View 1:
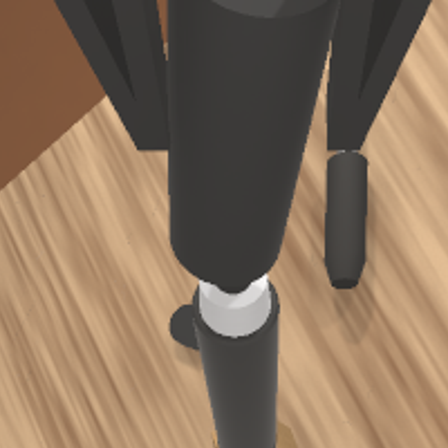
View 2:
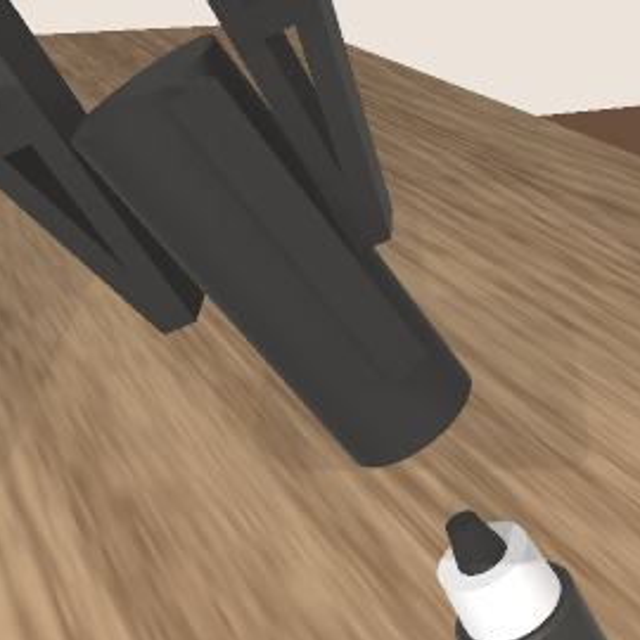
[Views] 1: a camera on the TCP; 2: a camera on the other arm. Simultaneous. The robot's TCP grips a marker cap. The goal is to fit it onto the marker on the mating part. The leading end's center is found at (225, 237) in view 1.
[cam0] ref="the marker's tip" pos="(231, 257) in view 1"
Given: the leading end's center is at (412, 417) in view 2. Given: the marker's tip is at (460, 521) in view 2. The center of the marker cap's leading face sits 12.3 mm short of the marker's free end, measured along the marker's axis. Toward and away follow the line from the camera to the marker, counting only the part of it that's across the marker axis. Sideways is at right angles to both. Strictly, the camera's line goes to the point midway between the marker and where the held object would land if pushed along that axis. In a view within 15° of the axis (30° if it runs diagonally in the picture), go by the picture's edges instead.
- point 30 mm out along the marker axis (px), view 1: (218, 110)
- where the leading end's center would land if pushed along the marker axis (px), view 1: (230, 284)
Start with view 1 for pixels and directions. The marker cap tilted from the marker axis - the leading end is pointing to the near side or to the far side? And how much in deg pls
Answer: far side, 1°
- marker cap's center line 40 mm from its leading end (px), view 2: (157, 106)
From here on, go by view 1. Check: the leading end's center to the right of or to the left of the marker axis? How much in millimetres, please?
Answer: left, 0.6 mm
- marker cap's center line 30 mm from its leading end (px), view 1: (246, 58)
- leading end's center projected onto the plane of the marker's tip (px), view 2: (460, 496)
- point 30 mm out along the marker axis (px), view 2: (327, 308)
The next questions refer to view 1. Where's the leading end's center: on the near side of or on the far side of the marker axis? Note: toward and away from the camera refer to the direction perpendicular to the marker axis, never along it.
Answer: near side
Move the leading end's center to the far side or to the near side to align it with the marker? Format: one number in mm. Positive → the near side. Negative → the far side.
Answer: -5.0
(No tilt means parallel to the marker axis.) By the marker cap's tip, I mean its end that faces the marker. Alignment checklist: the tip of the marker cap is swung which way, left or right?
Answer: left
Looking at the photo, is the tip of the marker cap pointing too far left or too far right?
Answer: It's pointing too far left.
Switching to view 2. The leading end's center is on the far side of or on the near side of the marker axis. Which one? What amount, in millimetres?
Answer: far side, 4.7 mm
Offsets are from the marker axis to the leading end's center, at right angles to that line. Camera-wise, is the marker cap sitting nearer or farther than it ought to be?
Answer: farther
